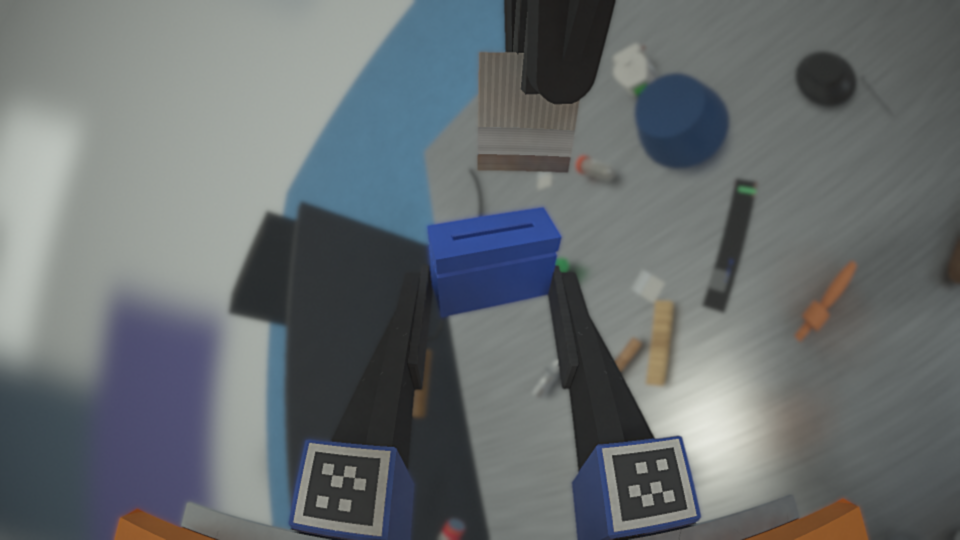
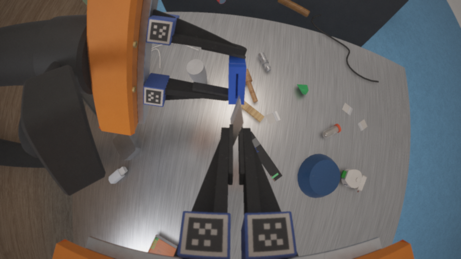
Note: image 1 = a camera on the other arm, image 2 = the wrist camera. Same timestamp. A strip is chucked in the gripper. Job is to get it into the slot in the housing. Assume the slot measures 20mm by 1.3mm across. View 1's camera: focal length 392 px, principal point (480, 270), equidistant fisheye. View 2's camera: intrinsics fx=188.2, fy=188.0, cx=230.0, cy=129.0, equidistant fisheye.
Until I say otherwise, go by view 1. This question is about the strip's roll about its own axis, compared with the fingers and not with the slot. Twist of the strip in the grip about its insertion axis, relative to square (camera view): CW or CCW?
CW

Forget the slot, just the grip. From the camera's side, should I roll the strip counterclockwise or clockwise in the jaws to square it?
counterclockwise

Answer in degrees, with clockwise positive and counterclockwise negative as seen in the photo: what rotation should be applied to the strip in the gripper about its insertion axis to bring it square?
-15°

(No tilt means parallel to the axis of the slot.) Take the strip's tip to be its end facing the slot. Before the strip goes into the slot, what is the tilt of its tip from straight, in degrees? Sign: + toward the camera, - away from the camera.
+3°

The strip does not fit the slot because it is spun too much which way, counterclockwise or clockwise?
clockwise

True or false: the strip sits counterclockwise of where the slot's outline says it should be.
False.

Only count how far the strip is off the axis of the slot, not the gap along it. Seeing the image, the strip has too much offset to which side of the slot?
The right
